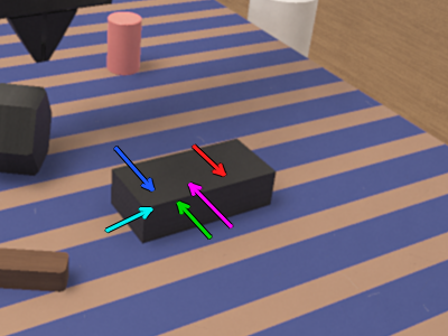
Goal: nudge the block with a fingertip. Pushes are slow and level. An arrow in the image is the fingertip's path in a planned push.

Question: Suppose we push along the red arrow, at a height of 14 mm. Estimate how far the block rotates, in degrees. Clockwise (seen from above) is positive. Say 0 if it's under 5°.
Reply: 19
